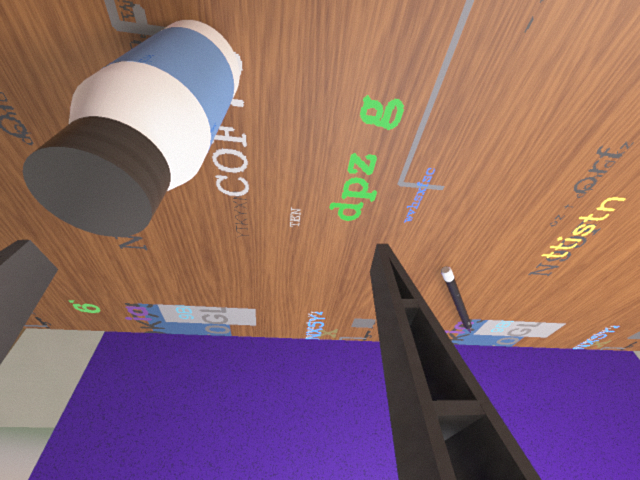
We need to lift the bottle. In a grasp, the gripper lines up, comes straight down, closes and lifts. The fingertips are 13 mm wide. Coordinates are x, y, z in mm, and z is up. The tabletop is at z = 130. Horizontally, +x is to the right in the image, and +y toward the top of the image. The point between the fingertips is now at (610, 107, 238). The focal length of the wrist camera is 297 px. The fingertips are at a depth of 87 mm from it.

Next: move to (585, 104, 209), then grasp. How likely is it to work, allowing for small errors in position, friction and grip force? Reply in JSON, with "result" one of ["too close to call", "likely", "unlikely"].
{"result": "unlikely"}

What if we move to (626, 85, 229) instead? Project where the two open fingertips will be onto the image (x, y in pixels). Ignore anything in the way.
(144, 274) and (404, 275)

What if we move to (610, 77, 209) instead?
(133, 250) and (354, 252)
